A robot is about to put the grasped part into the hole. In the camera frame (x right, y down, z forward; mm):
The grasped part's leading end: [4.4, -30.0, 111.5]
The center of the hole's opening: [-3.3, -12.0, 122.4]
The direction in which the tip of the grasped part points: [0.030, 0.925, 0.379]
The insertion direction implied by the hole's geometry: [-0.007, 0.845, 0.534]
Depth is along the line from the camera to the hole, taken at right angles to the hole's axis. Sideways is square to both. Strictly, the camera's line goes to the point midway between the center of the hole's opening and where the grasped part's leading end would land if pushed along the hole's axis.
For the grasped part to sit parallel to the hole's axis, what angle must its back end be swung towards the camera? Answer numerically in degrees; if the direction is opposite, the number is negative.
10

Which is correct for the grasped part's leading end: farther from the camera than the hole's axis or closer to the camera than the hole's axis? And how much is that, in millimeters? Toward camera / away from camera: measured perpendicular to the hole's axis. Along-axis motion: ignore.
Farther, 1 mm

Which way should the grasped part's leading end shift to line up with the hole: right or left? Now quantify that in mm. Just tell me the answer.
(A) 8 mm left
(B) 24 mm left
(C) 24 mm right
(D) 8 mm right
A

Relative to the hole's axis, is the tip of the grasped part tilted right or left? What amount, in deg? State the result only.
Right, 2 deg
